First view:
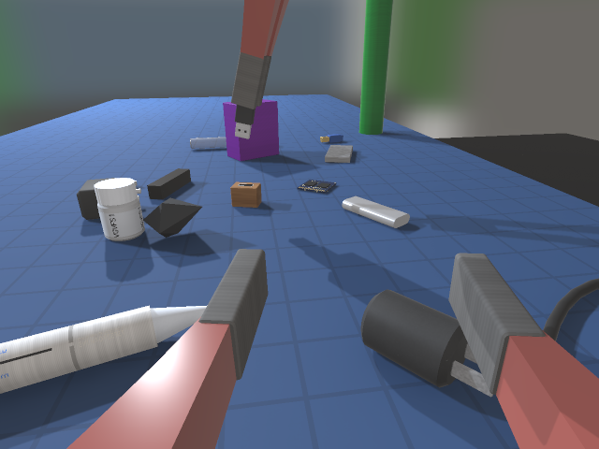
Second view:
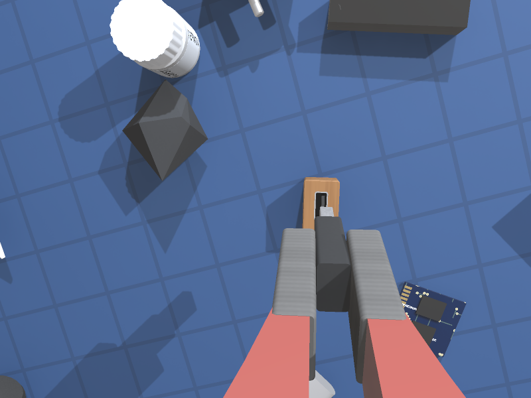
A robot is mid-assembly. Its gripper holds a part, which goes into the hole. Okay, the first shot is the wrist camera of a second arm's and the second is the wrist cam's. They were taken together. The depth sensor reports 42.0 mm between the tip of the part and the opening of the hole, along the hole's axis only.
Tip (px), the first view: x=242, y=137
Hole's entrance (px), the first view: x=245, y=185
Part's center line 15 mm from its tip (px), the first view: x=244, y=119
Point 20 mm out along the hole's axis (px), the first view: x=244, y=163
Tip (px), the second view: x=325, y=222
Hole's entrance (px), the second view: x=320, y=206
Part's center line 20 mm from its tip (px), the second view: x=328, y=246
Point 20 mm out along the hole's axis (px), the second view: x=322, y=213
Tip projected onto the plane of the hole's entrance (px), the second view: x=322, y=205
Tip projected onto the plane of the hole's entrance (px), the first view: x=245, y=184

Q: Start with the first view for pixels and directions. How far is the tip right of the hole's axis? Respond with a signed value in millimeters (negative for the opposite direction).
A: -0.2

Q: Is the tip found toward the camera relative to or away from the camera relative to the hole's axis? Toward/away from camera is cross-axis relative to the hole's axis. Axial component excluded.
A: Away

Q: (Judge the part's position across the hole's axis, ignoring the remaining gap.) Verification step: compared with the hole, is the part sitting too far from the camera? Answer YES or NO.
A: YES

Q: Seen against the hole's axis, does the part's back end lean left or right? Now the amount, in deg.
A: Right, 11 deg

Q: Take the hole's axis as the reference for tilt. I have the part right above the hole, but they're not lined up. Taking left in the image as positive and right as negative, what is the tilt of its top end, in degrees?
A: -11°

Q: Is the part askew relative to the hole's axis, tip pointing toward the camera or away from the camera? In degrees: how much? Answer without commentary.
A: Away, 3 deg

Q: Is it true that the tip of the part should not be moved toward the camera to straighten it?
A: No

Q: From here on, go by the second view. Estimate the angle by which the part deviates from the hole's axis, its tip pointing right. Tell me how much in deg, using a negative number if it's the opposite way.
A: -1
